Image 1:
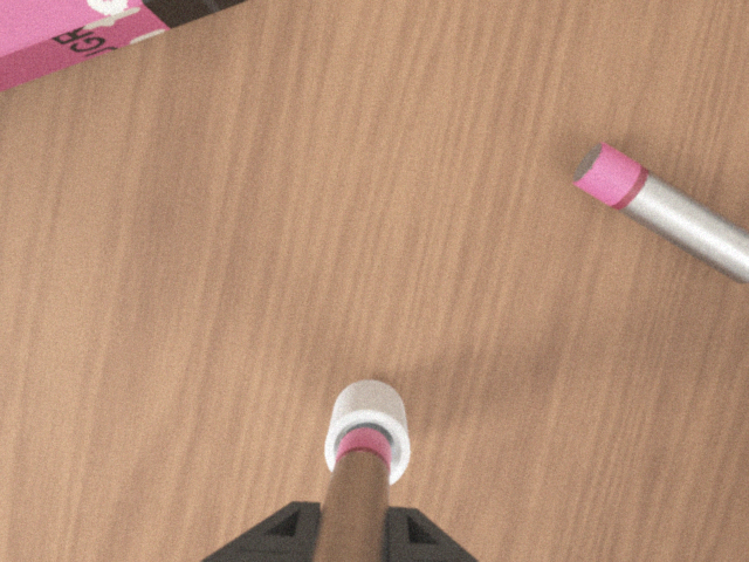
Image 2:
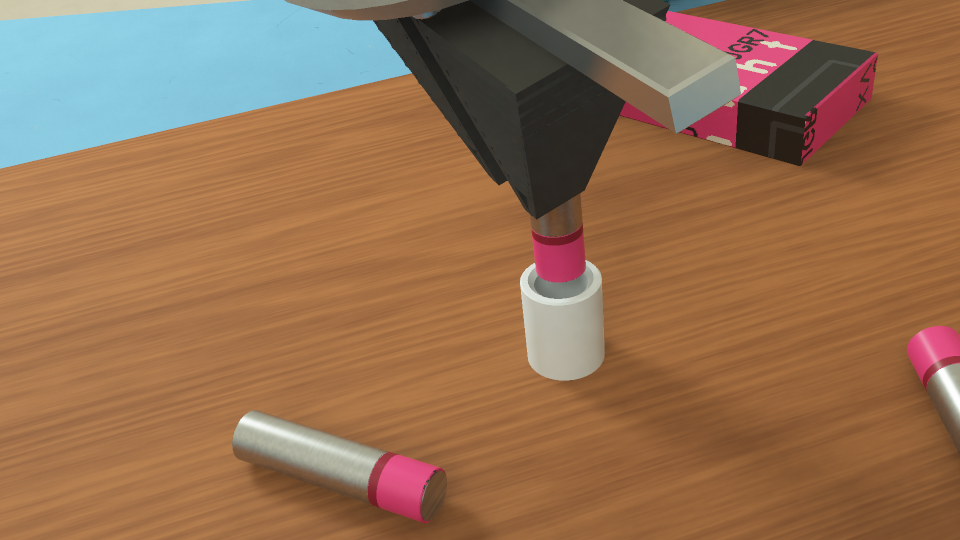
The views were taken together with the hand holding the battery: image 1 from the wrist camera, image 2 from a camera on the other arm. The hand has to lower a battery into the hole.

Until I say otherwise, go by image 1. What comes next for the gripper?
Swing the battery's back end 2 degrees to the right, pivoting on its leading end. Shift the battery 1 mm to the right and 1 mm further from the camera. Then push it straight in.
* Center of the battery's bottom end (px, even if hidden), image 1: (364, 452)
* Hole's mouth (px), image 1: (367, 451)
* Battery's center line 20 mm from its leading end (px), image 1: (356, 504)
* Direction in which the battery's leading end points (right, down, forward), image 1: [0.05, -0.11, 0.99]
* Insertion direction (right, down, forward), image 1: [0.01, -0.11, 0.99]
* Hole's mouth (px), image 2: (560, 278)
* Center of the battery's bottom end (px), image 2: (560, 269)
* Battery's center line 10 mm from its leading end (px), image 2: (557, 229)
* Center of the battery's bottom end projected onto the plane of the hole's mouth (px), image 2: (561, 276)
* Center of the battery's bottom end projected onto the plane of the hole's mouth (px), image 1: (365, 448)

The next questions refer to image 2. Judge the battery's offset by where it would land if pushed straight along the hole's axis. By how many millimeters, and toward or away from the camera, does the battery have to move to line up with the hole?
1 mm toward the camera.

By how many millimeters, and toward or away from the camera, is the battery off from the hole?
1 mm away from the camera.

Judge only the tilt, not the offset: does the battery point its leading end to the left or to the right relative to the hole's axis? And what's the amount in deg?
1 degree right
